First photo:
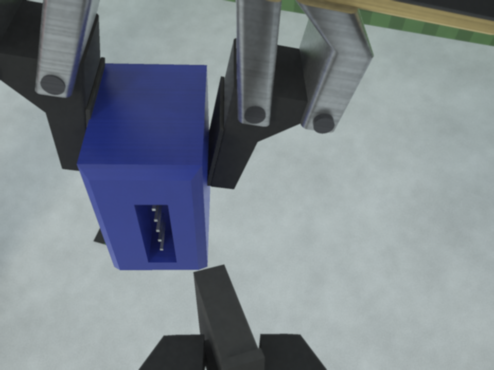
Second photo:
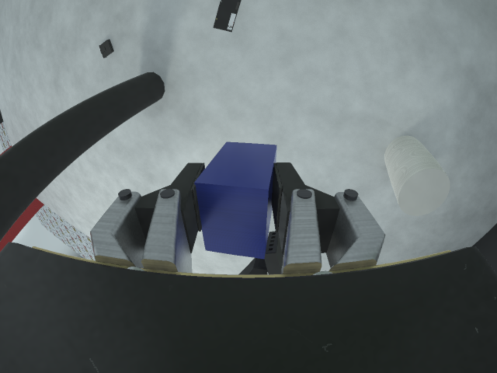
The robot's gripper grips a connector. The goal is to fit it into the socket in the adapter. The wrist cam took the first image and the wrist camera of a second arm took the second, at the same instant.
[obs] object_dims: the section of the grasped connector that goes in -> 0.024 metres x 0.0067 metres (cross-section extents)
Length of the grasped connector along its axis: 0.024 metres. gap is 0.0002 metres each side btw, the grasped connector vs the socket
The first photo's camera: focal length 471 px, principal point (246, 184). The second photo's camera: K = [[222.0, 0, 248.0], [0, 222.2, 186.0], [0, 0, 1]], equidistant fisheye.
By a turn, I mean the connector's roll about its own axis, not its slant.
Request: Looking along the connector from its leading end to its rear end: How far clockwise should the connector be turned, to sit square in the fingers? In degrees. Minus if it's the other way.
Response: -2
